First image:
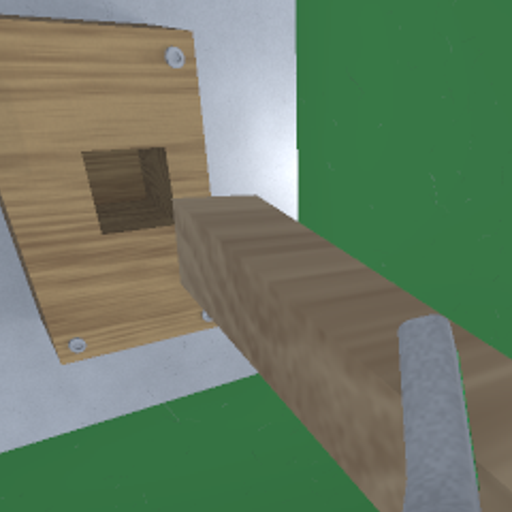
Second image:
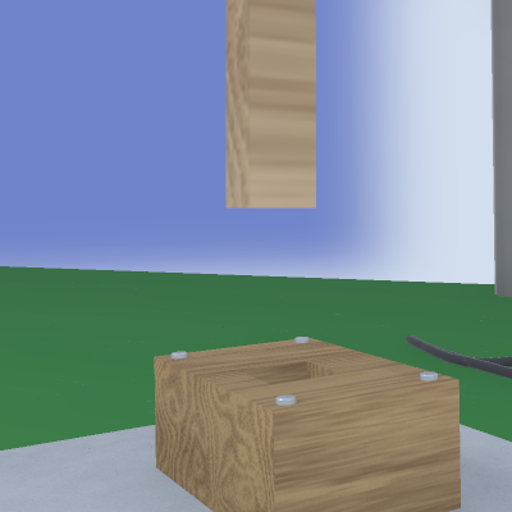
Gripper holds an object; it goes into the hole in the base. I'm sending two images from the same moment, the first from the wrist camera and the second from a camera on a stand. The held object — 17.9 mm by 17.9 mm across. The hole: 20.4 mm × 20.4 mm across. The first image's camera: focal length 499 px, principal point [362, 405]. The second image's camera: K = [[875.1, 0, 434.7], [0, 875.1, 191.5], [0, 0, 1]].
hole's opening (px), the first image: [133, 191]
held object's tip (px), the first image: [218, 239]
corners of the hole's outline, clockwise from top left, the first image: [81, 151], [165, 146], [177, 224], [102, 234]
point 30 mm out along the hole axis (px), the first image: [172, 224]
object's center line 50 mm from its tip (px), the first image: [342, 347]
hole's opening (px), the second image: [289, 372]
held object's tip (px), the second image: [270, 207]
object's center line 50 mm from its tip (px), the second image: [270, 17]
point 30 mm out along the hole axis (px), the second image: [288, 259]
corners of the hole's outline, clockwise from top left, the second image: [238, 371], [306, 361], [342, 373], [271, 384]
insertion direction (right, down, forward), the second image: [0.01, 1.00, 0.00]
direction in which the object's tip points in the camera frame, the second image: [0.00, 1.00, -0.02]
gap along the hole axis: 44 mm
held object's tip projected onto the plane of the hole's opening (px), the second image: [272, 375]
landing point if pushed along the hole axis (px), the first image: [152, 188]
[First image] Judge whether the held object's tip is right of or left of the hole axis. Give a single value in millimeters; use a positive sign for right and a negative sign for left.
5
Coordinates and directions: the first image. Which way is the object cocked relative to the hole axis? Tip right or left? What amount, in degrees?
right, 1°
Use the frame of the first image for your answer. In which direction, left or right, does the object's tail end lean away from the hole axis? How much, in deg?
left, 1°
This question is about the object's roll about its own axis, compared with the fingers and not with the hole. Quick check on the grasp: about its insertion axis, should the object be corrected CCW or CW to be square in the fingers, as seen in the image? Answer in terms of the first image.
CCW
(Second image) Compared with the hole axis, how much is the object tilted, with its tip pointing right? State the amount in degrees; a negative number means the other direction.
-1
